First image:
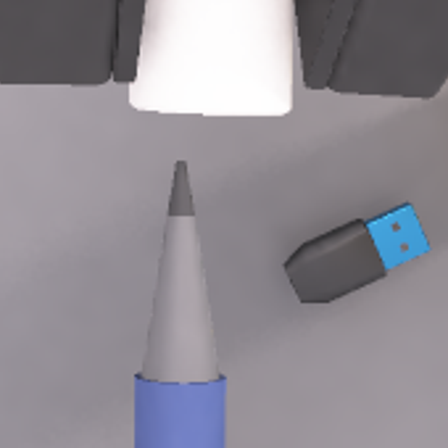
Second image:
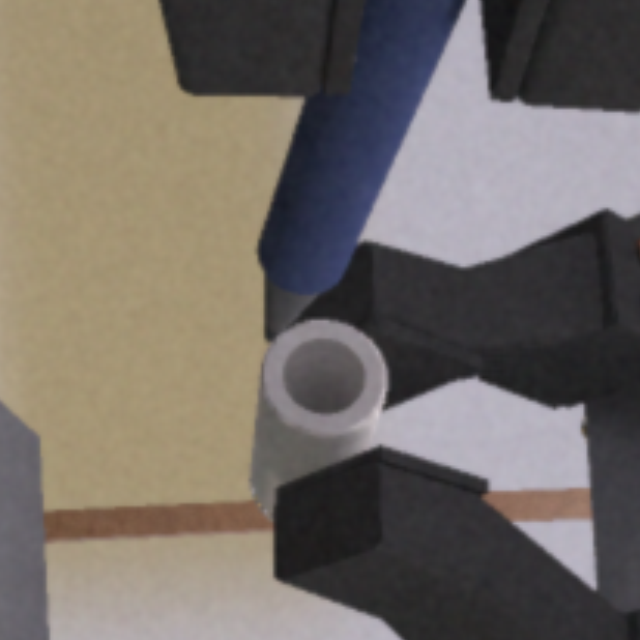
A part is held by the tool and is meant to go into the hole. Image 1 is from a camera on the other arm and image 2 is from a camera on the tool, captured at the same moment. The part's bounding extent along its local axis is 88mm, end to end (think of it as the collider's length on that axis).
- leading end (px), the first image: (181, 161)
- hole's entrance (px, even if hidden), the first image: (210, 109)
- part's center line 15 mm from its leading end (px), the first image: (180, 326)
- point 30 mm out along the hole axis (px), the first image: (198, 446)
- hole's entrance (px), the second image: (324, 375)
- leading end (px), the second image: (268, 340)
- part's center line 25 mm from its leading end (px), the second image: (312, 226)
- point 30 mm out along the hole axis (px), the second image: (351, 240)
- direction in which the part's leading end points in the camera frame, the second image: [-0.11, 0.23, 0.97]
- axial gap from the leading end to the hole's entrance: 5.1 mm
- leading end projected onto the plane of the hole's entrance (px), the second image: (266, 360)
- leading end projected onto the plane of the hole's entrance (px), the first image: (182, 104)
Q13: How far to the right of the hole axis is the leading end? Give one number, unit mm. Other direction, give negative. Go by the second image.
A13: -6.3
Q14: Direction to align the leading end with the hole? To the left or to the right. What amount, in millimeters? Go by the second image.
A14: 6.3 mm right
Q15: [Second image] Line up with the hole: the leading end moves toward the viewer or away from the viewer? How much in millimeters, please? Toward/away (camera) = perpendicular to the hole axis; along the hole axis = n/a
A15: 0.7 mm toward
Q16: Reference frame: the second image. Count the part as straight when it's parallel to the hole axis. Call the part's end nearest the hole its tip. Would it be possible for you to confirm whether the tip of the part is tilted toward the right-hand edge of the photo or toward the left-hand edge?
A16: It is tilted toward the left-hand edge.
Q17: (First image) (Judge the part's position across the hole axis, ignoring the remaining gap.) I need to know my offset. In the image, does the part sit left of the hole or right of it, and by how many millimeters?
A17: Left of it, 2.4 mm
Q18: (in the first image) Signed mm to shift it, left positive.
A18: -2.4 mm
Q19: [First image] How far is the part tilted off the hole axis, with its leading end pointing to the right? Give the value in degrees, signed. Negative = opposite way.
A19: -1
